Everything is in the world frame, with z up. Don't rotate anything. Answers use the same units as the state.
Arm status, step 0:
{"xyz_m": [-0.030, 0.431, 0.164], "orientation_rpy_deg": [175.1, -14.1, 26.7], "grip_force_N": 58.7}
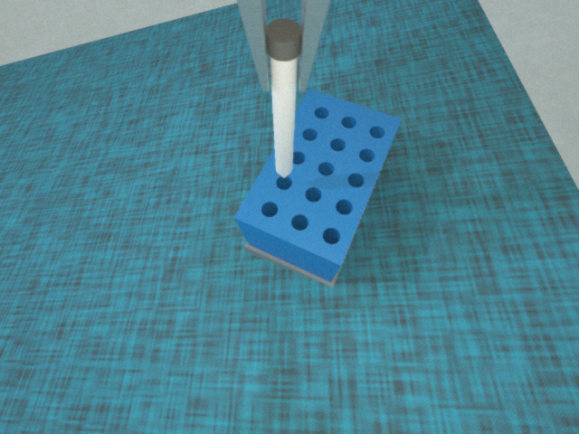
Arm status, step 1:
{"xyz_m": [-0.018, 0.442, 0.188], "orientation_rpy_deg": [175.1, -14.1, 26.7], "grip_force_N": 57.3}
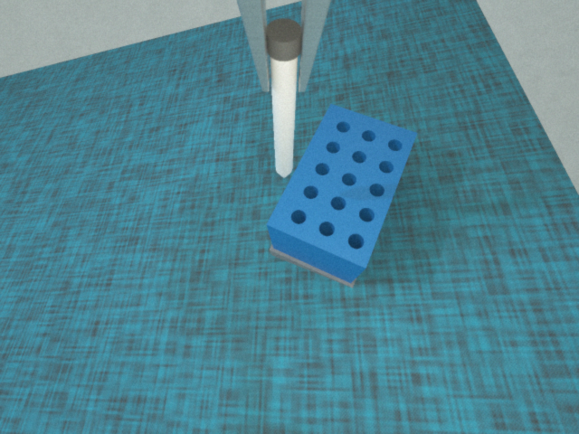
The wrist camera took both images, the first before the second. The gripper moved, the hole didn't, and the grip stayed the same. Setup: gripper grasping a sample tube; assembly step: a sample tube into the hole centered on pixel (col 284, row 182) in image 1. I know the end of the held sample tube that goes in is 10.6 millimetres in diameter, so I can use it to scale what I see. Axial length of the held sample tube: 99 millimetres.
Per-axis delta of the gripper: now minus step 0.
[0.012, 0.011, 0.024]
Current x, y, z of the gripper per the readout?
[-0.018, 0.442, 0.188]
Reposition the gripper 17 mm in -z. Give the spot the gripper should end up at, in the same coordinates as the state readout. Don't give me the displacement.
[-0.018, 0.442, 0.171]
